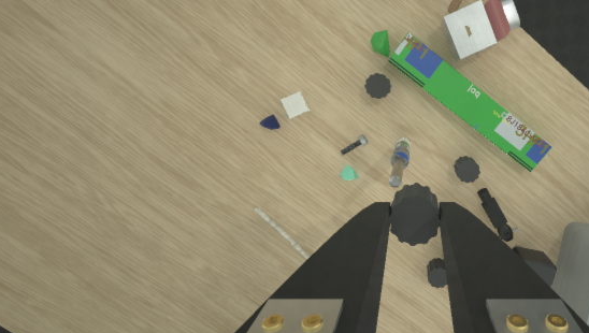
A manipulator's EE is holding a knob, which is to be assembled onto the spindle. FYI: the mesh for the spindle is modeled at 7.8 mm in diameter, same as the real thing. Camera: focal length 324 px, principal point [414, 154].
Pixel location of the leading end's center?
[415, 205]

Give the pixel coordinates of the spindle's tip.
[395, 182]

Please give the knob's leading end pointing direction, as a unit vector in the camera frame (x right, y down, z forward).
[0.01, -0.18, 0.98]

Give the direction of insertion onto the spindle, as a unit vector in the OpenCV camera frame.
[0.00, -0.19, 0.98]

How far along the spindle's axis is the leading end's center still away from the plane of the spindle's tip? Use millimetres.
30 mm

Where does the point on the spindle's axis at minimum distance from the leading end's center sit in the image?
[391, 198]

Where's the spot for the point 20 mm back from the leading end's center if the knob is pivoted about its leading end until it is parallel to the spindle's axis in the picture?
[415, 220]

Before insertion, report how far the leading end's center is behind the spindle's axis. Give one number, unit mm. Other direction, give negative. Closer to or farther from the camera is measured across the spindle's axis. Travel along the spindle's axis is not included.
3

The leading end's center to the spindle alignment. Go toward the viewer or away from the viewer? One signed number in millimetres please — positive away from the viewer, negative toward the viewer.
-3

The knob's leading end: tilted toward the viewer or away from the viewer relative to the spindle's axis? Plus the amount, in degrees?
0°

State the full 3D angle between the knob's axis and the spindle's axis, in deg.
1°
